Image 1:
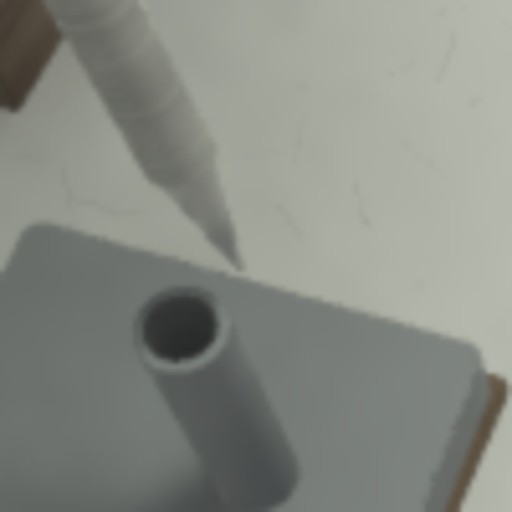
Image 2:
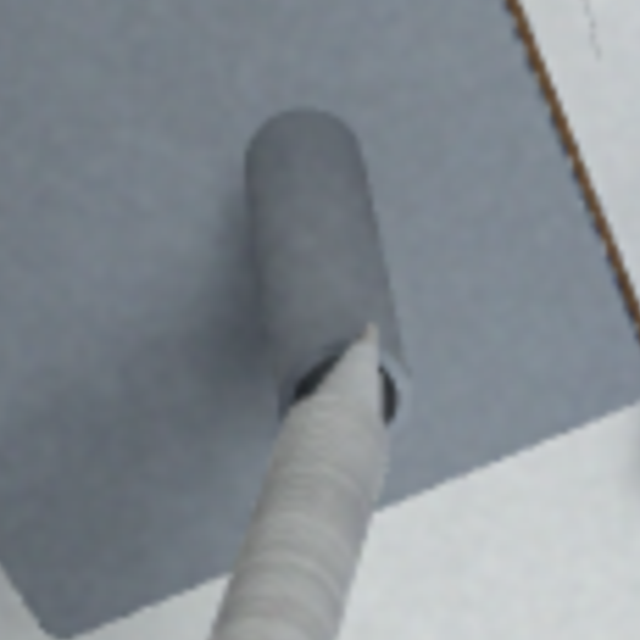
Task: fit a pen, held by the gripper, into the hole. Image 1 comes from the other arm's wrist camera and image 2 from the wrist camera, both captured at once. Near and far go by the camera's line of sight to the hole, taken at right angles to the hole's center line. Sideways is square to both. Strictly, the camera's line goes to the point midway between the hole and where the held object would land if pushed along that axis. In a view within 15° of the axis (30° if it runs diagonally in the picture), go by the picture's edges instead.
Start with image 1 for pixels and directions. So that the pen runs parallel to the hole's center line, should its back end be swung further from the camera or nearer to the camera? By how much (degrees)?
Nearer, 14°

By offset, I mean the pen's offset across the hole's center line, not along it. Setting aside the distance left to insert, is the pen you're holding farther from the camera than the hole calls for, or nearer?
Farther

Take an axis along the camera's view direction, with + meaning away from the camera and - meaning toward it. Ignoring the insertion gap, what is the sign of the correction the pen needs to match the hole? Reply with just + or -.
-

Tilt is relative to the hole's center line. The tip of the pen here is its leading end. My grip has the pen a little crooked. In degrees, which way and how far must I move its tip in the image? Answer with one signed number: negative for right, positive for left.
3°
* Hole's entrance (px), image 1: (180, 328)
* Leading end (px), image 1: (240, 269)
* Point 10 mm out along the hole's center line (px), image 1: (162, 294)
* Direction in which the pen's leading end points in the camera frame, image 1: [0.15, 0.57, 0.81]
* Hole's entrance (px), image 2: (345, 402)
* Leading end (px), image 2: (372, 328)
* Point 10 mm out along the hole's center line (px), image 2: (355, 456)
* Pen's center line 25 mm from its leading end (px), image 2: (330, 458)
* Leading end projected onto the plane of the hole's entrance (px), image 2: (367, 303)
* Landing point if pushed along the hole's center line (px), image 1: (248, 285)

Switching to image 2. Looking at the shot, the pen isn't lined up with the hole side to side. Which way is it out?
Right

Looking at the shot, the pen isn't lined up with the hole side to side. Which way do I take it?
Left

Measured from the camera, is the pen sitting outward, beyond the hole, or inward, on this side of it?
Inward
